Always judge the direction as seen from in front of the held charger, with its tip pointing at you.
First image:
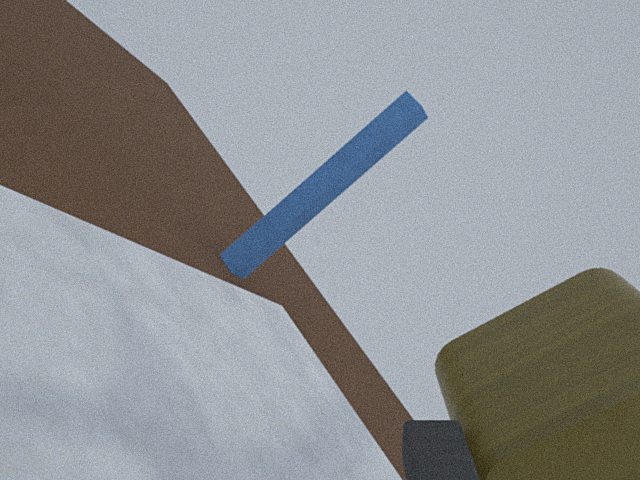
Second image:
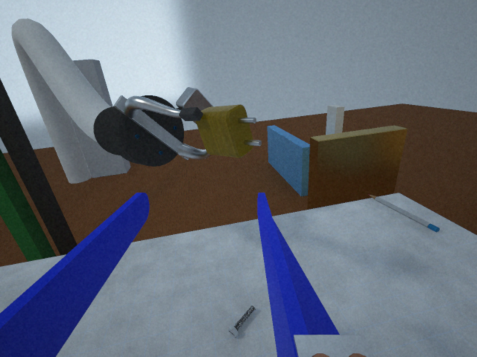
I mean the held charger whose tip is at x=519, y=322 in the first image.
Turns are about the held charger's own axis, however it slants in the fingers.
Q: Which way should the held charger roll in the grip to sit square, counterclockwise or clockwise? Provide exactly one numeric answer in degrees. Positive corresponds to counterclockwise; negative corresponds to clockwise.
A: +31
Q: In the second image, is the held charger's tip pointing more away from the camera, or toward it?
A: Toward
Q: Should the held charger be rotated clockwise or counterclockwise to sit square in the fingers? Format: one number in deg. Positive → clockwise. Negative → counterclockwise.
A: -31
